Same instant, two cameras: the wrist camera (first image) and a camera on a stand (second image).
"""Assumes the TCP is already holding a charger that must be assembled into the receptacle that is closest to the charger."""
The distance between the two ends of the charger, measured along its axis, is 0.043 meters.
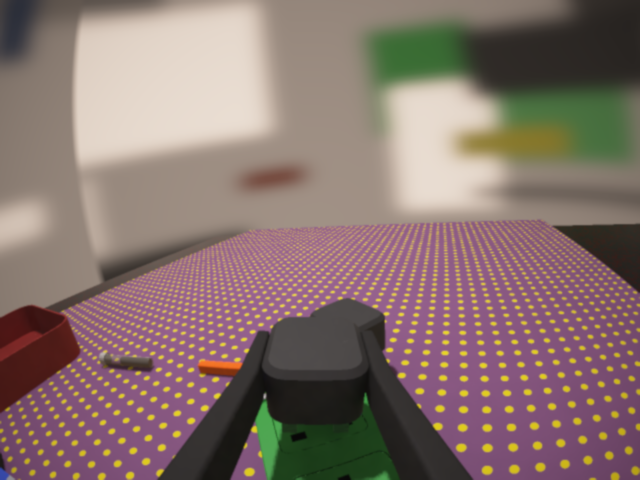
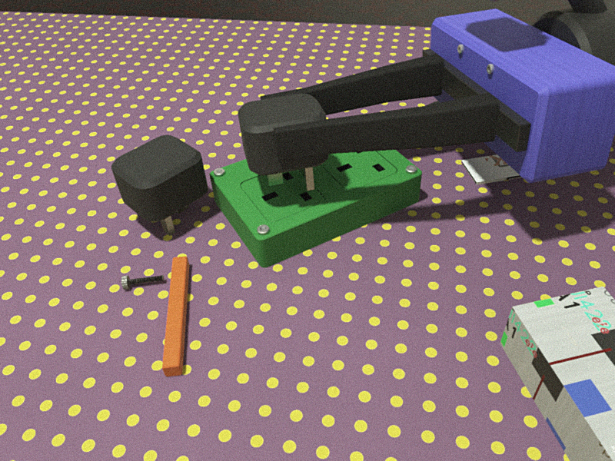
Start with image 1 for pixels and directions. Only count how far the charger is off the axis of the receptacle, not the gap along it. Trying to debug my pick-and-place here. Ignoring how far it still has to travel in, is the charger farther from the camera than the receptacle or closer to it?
Closer
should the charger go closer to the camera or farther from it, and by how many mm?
farther from the camera, 4.6 mm
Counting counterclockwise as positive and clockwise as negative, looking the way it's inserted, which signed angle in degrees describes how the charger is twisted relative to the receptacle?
-16°
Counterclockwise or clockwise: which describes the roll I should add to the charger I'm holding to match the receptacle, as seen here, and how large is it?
Counterclockwise, 16°.
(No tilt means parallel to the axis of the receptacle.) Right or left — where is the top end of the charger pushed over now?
It is pushed over to the right.
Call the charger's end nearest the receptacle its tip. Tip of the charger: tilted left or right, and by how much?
Left by 7°
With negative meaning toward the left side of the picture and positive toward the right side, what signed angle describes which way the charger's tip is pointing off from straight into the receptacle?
-7°
